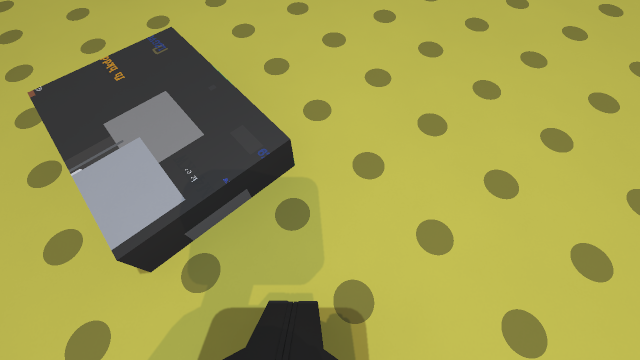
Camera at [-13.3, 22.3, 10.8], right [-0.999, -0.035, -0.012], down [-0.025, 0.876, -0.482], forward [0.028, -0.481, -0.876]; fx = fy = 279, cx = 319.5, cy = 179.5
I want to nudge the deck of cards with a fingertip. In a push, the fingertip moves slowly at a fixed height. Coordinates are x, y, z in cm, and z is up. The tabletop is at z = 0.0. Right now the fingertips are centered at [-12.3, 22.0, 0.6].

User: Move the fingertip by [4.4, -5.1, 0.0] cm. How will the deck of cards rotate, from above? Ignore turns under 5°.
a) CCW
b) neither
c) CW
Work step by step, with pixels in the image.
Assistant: The push goes from [293, 322] to [198, 181].
In the image, it goes mostly up.
The center of mass is at [162, 129]. Projected to the push's height, it's at [167, 135].
The push's line passes through the center of mass.
Pushing up, through the center of mass, slides it with almost no turn.
Answer: b
